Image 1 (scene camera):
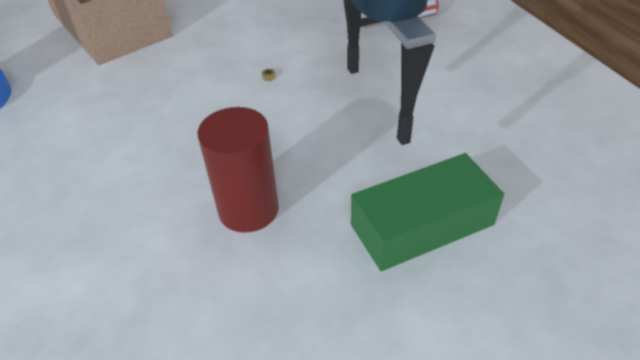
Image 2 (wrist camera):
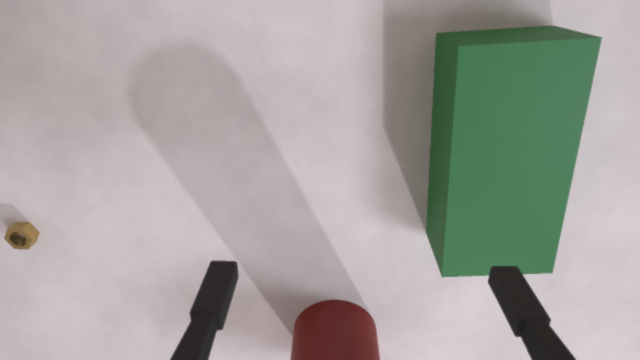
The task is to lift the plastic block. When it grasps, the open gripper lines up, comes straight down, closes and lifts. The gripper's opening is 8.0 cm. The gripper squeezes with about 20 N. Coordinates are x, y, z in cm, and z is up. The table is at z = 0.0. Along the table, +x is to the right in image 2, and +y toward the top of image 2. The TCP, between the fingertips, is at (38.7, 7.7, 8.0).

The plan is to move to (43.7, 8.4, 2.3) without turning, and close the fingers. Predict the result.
It's held firmly, and lifts cleanly.

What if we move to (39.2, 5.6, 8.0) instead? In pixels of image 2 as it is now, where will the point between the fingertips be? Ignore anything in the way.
(376, 321)

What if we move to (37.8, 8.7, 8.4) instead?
(336, 252)
